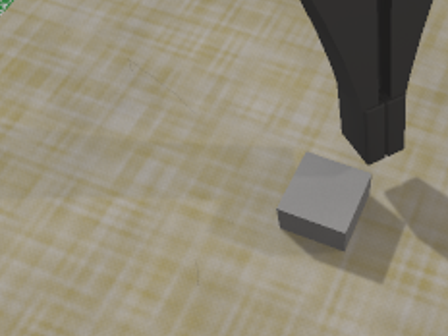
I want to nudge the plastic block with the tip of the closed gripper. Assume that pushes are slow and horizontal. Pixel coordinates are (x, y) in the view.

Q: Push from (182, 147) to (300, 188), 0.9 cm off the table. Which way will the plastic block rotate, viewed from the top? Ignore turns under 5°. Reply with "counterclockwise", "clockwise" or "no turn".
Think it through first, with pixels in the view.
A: In the view, it goes mostly right.
The center of mass is at (325, 201).
The push's line passes through the center of mass.
Pushing right, through the center of mass, slides it with almost no turn.
Answer: no turn
